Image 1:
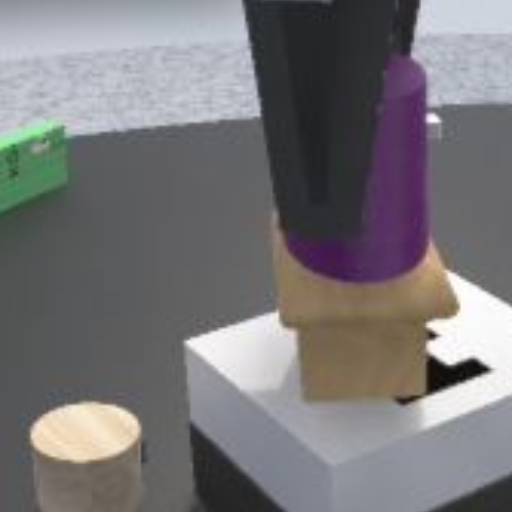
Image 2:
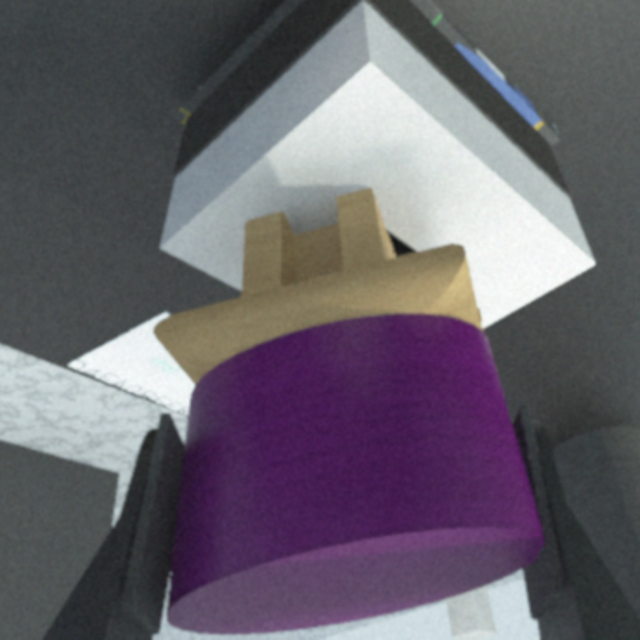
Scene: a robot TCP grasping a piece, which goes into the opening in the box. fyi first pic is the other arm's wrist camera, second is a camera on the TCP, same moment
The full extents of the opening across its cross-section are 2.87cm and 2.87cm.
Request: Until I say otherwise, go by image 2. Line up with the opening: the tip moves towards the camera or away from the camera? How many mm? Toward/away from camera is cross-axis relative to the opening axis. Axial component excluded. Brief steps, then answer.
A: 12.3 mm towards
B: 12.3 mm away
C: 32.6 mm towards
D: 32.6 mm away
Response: Image 2: tip at (327, 245), opening at (365, 274)
Image 1: tip at (358, 371), opening at (413, 362)
Let g be the gap along the axis, d the offset away from image 2's camera, and s the offset to the right in image 2
s ≈ -8.5 mm
In image 2 it looks -7.3 mm out along the axis: 0.76 g + 0.65 d + 0.02 s = -7.3
In image 1 it looks -12.9 mm across the axis (right is positive): 1.0 d + 0.07 s = -12.9
Solving: g = 1.1 mm, d = -12.3 mm
So: B
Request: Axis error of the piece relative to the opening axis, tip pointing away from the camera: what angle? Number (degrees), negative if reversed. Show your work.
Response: If it were straight, the piece would be seen about 47° from end-on
It's seen about 44° from end-on
Its back end leans 47 - 44 = 3° towards the camera, so its tip points away from the camera
So: +3
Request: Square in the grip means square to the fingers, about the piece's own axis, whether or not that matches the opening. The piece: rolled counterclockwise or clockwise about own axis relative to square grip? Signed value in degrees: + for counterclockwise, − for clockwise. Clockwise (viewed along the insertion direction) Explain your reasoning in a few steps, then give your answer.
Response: Across its tip, its midline runs from (271, 260) to (384, 230)
Square in the fingers, that would run from (268, 249) to (385, 242)
So it's rolled about 15° counterclockwise
So: +15
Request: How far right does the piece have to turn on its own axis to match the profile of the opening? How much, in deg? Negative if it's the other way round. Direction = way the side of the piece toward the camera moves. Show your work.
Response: Across its tip, its midline runs from (271, 260) to (384, 230)
Matched to the opening, that would run from (288, 276) to (369, 212)
So it's rolled about 30° right
So: -30
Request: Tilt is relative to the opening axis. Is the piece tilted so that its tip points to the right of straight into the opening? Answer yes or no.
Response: no
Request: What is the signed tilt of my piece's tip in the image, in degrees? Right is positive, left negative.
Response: -3°
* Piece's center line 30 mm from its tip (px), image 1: (355, 254)
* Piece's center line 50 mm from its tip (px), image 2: (344, 446)
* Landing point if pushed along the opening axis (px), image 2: (327, 241)
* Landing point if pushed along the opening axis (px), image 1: (358, 375)
